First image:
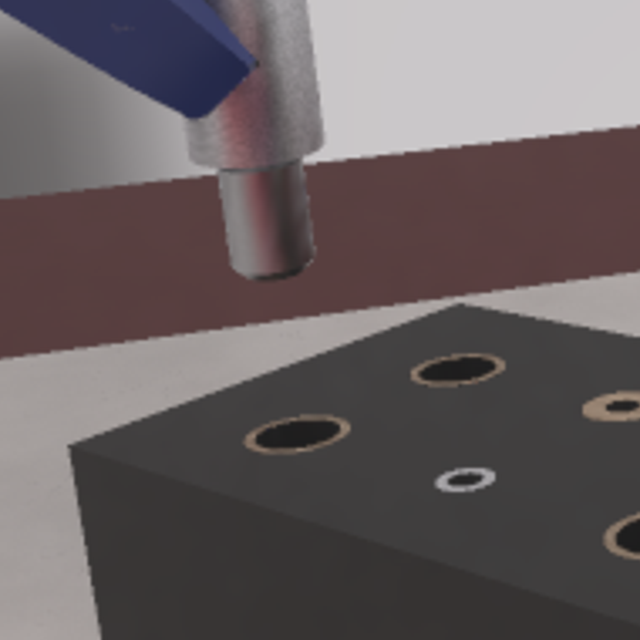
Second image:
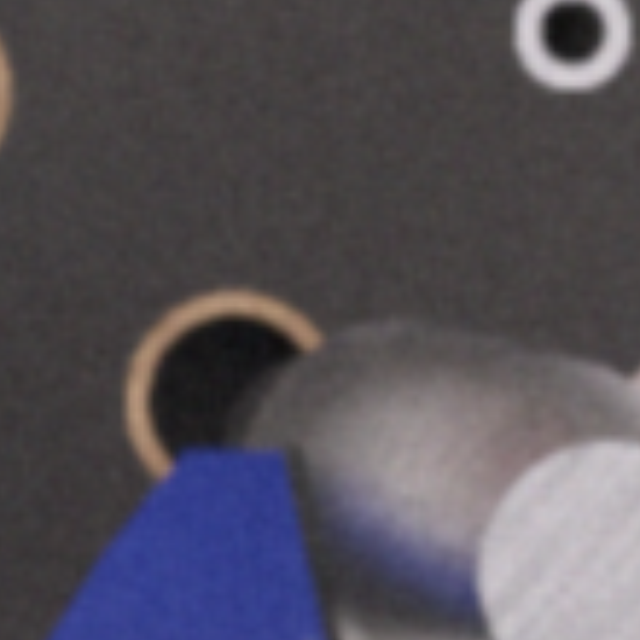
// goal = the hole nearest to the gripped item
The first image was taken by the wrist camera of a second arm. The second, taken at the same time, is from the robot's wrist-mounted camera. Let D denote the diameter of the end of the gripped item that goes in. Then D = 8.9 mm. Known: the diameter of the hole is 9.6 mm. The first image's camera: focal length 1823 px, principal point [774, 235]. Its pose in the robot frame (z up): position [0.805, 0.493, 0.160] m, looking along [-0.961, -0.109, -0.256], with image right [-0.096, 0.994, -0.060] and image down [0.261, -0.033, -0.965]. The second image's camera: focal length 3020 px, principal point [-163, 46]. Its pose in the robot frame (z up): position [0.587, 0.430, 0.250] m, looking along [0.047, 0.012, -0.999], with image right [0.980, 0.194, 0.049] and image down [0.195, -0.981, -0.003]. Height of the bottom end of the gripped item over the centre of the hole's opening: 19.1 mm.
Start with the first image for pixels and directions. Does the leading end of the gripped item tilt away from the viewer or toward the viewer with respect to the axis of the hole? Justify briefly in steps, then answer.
If it were straight, the gripped item would be seen about 76° from end-on
It's seen about 71° from end-on
Its tail end leans 76 - 71 = 5° toward the viewer, so its leading end points away from the viewer
So: away
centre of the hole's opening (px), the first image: [297, 434]
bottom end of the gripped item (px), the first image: [275, 271]
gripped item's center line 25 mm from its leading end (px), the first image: [243, 48]
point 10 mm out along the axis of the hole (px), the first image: [286, 349]
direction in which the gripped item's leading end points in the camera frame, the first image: [0.04, 0.94, 0.33]
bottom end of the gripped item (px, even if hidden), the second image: [307, 447]
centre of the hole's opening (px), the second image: [233, 400]
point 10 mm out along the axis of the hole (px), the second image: [269, 423]
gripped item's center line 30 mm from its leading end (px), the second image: [533, 542]
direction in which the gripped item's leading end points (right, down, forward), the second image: [-0.13, 0.01, 0.99]
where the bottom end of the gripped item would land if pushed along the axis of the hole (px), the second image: [234, 401]
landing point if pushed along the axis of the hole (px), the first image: [297, 434]

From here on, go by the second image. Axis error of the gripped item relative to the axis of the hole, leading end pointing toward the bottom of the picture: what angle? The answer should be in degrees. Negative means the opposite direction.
0
